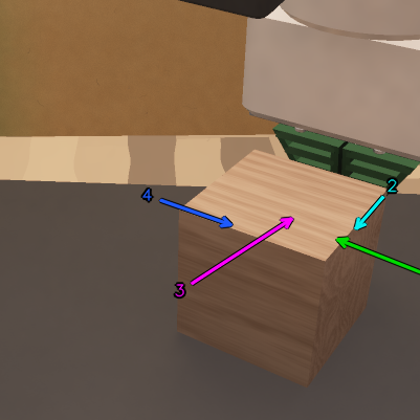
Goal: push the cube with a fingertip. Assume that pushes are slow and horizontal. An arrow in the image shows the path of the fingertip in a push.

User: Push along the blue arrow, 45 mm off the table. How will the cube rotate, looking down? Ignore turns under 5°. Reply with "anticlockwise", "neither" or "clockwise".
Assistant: anticlockwise

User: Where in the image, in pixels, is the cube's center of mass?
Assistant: (279, 262)

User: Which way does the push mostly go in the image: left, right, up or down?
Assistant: right

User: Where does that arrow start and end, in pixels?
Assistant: From (161, 200) to (230, 224)
